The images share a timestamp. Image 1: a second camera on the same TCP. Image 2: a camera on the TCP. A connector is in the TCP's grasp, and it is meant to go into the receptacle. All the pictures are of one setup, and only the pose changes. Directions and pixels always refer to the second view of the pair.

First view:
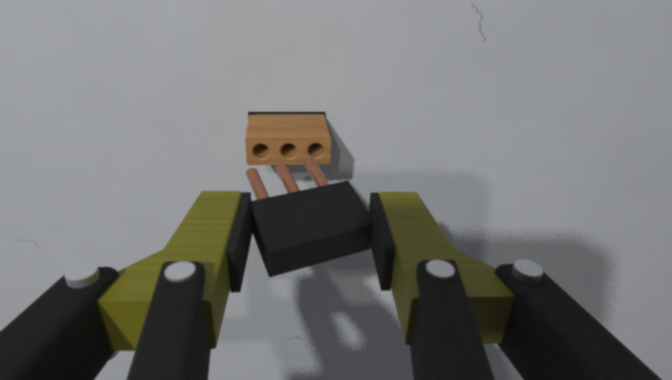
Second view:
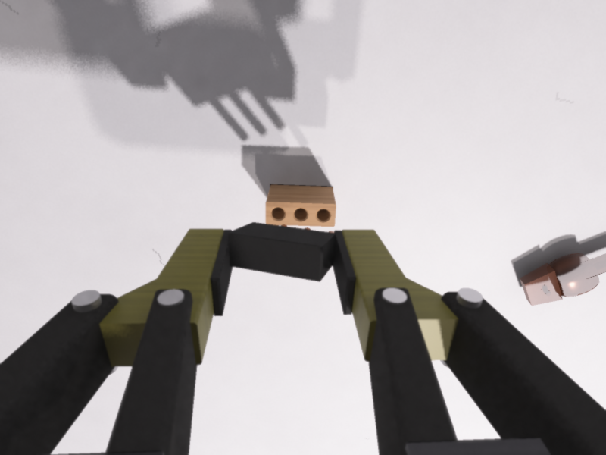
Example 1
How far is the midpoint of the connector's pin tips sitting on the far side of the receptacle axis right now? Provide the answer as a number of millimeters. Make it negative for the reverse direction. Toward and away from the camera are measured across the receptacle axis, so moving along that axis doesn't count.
1
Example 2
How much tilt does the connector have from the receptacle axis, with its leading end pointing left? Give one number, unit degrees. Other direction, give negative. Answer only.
-16.8
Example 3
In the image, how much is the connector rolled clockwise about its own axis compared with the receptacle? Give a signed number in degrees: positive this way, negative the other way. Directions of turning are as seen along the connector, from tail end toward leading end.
0.0
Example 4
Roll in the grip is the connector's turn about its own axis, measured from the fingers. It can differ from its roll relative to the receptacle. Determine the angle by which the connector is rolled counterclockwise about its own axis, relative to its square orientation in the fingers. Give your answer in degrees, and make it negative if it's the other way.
-2.9
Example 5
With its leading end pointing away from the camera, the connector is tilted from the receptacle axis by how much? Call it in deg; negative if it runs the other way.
13.3
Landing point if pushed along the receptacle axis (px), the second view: (307, 217)
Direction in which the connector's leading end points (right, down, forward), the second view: [0.29, -0.19, 0.94]
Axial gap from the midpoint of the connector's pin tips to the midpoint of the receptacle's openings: 12 mm

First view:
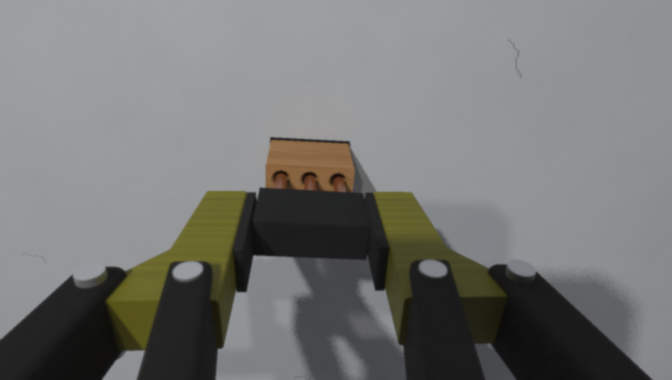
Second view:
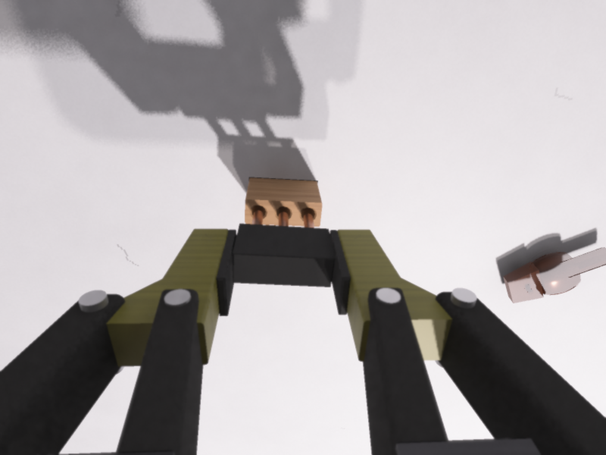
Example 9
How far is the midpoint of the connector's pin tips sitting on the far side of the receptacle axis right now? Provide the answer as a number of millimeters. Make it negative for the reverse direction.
1
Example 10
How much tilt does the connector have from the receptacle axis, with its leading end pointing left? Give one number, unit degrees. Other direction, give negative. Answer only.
-0.3
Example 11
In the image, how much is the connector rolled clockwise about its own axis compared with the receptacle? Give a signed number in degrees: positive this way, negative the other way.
0.9
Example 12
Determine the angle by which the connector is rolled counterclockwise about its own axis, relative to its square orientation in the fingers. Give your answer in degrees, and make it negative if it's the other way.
-3.3
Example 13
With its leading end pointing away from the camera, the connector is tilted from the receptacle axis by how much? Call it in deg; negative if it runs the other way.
0.0
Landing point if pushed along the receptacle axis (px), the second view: (283, 214)
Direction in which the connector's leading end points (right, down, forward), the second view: [-0.05, -0.48, 0.88]
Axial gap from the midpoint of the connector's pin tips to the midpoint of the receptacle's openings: 1 mm
